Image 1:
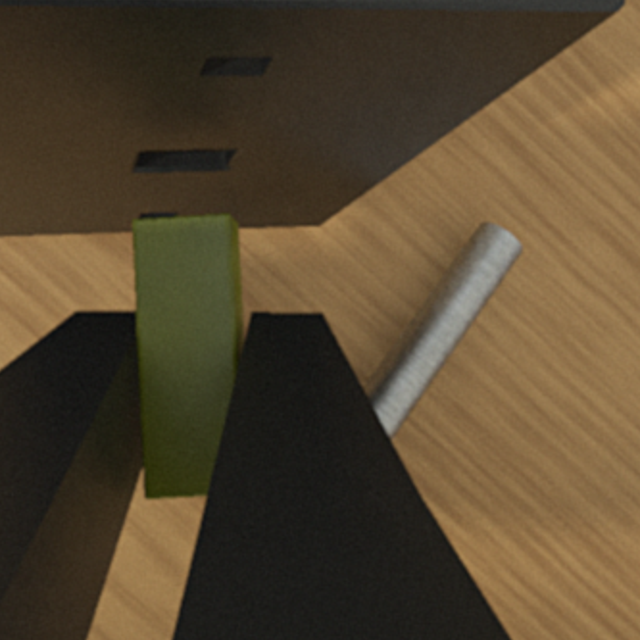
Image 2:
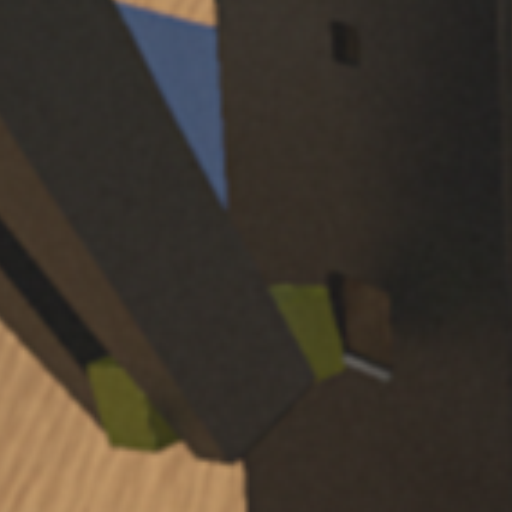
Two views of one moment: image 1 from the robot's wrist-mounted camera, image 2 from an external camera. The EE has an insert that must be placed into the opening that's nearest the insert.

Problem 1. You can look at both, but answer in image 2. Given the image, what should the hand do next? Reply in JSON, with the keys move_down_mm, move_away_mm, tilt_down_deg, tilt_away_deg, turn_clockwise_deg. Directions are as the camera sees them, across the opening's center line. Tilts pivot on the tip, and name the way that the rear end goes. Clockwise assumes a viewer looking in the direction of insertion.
{"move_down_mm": 1.5, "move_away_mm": 0.3, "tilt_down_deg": -3, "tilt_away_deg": -1, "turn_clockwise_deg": 14}

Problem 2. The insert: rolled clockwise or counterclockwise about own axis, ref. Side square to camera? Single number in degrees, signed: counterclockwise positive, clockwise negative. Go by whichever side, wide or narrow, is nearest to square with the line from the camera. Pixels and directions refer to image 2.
-16
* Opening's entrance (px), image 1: (186, 161)
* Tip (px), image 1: (186, 220)
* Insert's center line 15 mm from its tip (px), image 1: (194, 380)
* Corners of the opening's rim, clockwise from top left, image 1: (141, 151), (241, 149), (227, 170), (135, 172)
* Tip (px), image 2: (311, 326)
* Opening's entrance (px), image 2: (359, 324)
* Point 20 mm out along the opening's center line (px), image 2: (209, 378)
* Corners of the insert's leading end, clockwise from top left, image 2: (275, 284), (326, 286), (348, 369), (296, 364)
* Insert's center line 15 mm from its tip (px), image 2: (199, 375)
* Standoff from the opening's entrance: 6.1 mm
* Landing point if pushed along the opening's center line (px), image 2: (355, 310)
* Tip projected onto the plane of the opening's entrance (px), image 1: (183, 158)
